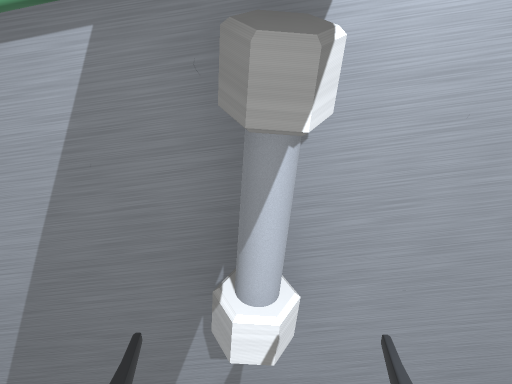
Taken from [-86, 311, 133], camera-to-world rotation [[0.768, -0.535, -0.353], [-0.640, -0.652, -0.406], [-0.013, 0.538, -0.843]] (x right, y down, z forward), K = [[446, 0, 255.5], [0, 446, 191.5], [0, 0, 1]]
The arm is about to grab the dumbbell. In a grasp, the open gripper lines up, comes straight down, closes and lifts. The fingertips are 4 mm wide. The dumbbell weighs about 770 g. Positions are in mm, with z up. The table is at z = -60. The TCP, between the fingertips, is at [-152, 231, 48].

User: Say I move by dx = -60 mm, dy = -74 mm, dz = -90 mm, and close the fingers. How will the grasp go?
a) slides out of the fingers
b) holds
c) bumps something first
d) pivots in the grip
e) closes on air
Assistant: d

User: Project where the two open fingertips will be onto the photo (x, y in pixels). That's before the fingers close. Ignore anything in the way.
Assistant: [202, 321] and [323, 322]

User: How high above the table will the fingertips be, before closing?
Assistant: 18 mm

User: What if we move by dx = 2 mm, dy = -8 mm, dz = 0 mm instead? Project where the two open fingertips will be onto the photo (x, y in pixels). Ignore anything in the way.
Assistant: [168, 346] and [402, 348]

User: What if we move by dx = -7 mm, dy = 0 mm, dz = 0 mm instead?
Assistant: [126, 346] and [361, 348]

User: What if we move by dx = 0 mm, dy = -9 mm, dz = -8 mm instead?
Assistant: [168, 330] and [390, 332]

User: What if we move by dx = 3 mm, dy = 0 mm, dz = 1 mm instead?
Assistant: [149, 334] and [392, 336]

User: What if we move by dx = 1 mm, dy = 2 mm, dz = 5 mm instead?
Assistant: [133, 346] and [383, 348]

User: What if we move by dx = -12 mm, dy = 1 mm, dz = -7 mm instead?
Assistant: [118, 331] and [341, 333]
